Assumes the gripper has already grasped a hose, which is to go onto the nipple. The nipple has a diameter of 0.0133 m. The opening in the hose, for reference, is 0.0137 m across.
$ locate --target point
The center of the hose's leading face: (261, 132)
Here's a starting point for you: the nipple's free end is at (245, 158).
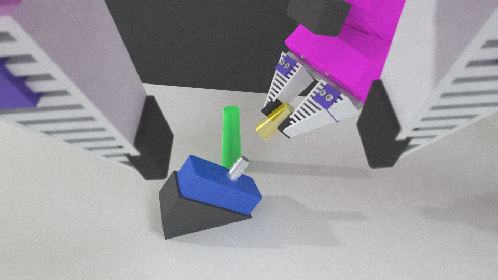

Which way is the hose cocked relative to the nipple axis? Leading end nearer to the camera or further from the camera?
Further
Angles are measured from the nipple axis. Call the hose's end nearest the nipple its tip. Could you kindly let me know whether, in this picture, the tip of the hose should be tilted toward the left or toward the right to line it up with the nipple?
The tip should be tilted toward the right.
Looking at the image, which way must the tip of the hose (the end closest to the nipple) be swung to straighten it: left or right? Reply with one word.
right
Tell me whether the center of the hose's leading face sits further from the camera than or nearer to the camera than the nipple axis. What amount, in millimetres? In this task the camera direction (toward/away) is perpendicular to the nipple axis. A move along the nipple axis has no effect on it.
Can't tell exactly from this view: probably between 4.0 mm nearer and 9.0 mm further. I'd look again from closer, or from another side.
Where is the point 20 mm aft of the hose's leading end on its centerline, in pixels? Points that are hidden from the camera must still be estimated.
(277, 120)
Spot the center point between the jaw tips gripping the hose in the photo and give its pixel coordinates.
(274, 124)
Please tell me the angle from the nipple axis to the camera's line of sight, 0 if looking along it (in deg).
70
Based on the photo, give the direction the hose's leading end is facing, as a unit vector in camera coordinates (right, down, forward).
[-0.73, 0.56, 0.39]
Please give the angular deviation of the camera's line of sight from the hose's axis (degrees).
70
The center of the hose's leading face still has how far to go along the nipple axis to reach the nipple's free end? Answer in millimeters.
29.3 mm
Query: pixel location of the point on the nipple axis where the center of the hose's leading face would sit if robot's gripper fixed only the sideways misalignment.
(263, 135)
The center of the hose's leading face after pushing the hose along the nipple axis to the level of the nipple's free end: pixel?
(244, 155)
